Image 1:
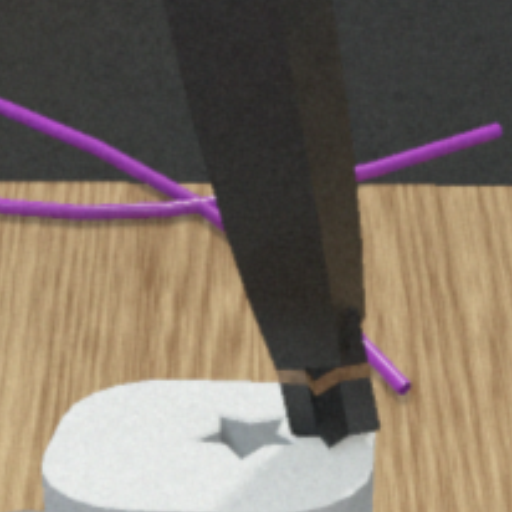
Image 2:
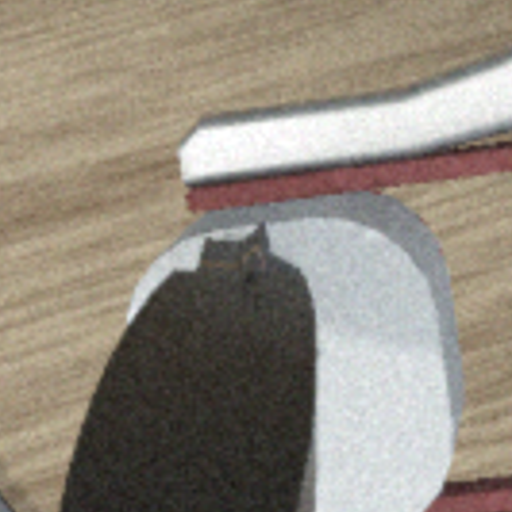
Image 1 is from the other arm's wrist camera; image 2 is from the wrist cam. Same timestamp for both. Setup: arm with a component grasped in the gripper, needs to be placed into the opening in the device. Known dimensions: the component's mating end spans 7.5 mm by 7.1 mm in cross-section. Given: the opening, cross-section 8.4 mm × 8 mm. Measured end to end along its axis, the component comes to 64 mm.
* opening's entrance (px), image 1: (247, 433)
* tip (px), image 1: (339, 427)
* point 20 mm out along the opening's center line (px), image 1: (244, 189)
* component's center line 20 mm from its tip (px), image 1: (290, 186)
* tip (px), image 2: (248, 266)
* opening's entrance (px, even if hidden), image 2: (264, 358)
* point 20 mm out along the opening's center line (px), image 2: (224, 425)
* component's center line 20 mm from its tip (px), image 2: (223, 376)
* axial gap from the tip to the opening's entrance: 0.9 mm
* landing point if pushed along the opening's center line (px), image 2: (250, 264)
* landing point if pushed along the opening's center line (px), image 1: (338, 437)
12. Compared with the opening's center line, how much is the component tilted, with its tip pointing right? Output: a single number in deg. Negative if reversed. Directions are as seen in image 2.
-2.8
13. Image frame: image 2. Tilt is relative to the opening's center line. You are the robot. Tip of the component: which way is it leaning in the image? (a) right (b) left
b
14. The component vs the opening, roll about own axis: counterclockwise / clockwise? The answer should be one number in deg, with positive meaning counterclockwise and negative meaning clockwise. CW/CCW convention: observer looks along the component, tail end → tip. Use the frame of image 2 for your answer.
-10.1
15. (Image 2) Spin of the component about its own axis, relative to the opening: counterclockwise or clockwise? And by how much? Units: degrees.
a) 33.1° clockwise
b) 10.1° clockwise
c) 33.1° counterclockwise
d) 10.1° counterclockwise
b
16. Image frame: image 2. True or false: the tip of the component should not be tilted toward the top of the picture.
True
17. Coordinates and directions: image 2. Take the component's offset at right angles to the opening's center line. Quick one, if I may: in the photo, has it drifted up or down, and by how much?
Up, 7.3 mm
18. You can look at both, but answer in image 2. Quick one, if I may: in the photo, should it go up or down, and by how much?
Down, 7.3 mm
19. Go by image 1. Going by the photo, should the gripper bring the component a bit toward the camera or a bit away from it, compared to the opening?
A bit away from the camera, 0.6 mm.
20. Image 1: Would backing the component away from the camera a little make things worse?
No
